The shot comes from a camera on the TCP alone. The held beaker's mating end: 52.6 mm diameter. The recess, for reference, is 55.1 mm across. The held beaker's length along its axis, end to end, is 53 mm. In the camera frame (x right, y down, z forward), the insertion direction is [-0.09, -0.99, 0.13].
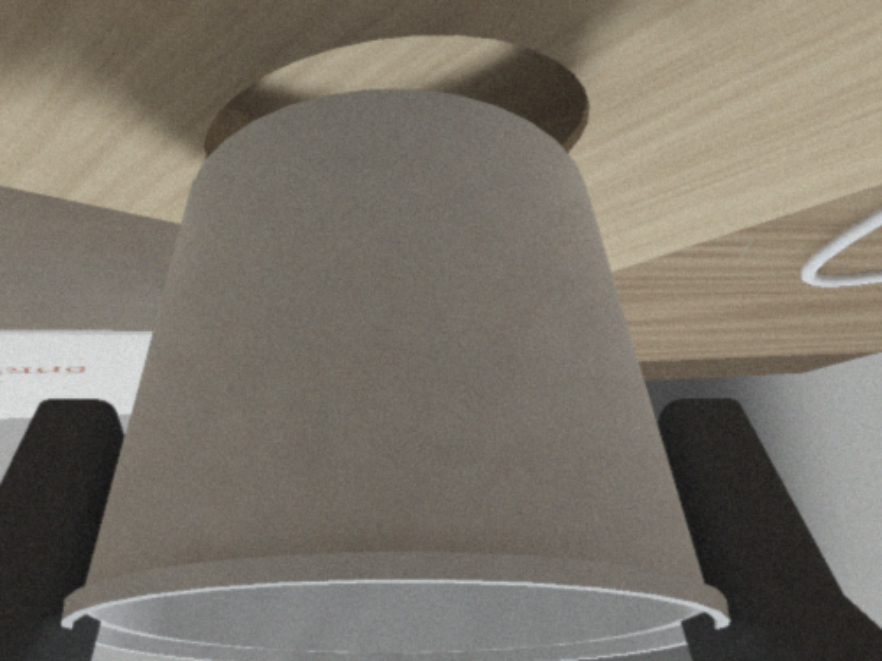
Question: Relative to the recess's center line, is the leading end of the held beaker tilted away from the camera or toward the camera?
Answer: away

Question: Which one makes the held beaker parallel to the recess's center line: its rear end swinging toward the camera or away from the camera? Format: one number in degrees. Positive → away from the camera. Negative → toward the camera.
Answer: 15

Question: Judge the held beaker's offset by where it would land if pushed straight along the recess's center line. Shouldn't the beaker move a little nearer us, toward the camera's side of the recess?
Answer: No

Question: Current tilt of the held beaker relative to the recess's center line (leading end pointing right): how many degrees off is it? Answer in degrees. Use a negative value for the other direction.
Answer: 4

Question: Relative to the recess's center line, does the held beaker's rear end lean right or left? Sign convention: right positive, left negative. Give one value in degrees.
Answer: -4

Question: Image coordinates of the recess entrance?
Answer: (395, 150)

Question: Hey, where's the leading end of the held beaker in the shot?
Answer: (386, 236)

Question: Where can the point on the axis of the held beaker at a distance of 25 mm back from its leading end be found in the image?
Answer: (388, 408)

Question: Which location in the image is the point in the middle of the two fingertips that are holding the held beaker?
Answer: (388, 444)

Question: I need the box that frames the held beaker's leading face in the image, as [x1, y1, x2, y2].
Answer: [186, 90, 587, 329]

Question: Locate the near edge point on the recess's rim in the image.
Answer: (386, 39)

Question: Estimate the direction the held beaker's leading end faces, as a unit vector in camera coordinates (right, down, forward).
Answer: [0.00, -0.93, 0.37]

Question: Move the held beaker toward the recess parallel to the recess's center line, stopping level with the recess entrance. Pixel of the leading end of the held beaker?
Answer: (375, 126)

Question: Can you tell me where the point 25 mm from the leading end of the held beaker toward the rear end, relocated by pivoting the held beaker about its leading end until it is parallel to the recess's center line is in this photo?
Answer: (404, 420)
